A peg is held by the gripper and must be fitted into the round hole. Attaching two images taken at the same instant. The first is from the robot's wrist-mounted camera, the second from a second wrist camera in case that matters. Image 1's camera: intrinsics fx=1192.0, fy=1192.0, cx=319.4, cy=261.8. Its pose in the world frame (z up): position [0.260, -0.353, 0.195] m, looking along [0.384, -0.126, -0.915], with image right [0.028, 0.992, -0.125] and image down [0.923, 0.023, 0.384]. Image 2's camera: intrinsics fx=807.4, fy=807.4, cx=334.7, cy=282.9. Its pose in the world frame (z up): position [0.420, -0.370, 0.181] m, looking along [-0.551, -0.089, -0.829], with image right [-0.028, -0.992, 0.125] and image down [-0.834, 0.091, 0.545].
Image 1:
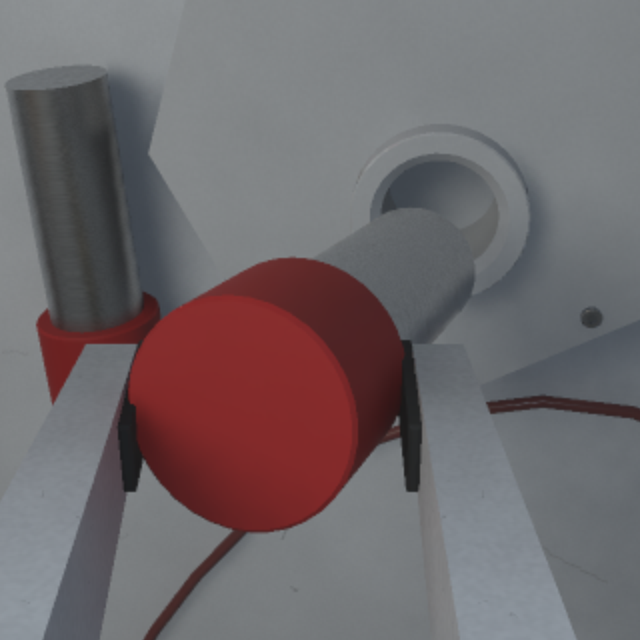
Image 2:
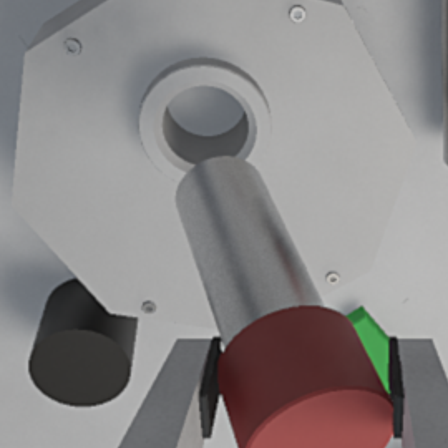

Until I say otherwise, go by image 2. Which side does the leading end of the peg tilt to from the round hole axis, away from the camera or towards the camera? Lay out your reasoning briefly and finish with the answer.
Leading end at (220, 195)
50 mm back along its center line: (283, 348)
If it were straight, that would be at (222, 324)
The difference has a component of 31.1 px away from the camera
At about 4.46 px/mm, that's 31.1 / 4.46 = 7.0 mm
Its tail end leans asin(7.0 / 50) = 8° that way, so its leading end points towards the camera
So: towards

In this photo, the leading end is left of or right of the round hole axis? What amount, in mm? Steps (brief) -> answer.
Leading end at (220, 195), round hole at (205, 130)
Gap along the axis ≈ 31.2 mm
Pushed straight in, it lands at (219, 140)
Its miss has a component of 13.9 px right
Scale that way ≈ 3.92 px/mm
Offset = 13.9 / 3.92 = 3.5 mm
So: right, 3.5 mm

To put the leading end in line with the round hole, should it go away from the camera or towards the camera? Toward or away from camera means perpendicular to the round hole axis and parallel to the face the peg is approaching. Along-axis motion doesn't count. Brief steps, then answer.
Image 2: leading end at (220, 195), round hole at (205, 130)
Image 1: leading end at (413, 269), round hole at (439, 220)
Let g be the gap along the axis, d the offset away from image 2's camera, and s the offset to the right in image 2
s ≈ 3.5 mm
In image 2 it looks 14.3 mm out along the axis: 0.38 g + 0.92 d - 0.02 s = 14.3
In image 1 it looks 8.4 mm out along the axis: 0.35 g - 0.94 d - 0.03 s = 8.4
Solving: g = 31.4 mm, d = 2.6 mm
So: towards
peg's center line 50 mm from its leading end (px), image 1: (308, 357)
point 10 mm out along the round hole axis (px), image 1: (437, 239)
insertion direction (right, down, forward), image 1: [0.12, -0.38, 0.91]
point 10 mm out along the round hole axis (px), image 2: (205, 145)
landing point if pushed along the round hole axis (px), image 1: (422, 204)
